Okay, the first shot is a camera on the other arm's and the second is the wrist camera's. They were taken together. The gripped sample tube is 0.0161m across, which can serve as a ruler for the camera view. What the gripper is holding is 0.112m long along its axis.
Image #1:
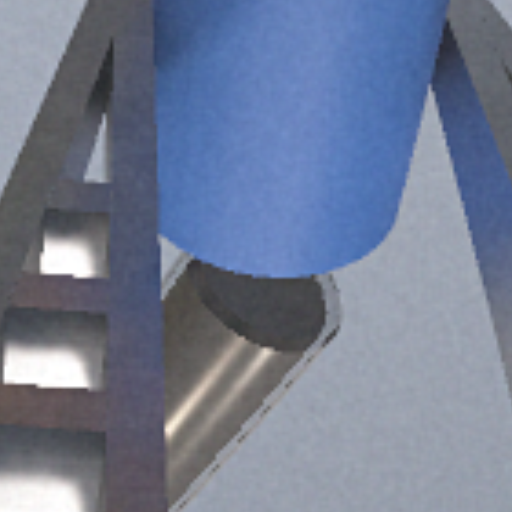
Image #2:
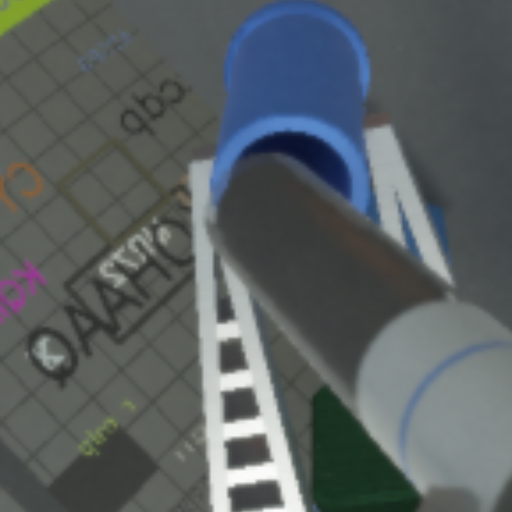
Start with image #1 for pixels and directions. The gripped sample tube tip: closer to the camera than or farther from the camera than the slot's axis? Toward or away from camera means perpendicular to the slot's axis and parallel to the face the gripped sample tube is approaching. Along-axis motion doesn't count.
farther

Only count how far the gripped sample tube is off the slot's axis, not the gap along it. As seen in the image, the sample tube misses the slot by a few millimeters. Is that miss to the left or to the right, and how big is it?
To the right, 2.0 mm

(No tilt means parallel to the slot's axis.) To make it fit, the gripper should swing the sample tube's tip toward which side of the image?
Left

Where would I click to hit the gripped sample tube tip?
(270, 277)

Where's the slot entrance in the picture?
(265, 187)

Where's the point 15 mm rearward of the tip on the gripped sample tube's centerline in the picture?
(195, 373)

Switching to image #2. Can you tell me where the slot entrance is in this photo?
(289, 189)

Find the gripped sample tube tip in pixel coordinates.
(262, 210)

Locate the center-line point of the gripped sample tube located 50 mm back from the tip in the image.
(411, 356)

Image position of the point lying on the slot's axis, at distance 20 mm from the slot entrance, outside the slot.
(286, 250)

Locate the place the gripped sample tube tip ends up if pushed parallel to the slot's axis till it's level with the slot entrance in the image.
(266, 171)

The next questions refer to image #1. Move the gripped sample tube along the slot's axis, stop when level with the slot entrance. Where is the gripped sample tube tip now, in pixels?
(293, 163)

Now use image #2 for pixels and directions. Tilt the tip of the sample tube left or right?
Right

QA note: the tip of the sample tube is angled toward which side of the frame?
Left

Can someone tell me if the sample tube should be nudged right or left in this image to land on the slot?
It should be nudged right.

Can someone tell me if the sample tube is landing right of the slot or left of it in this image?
It's landing left of it.
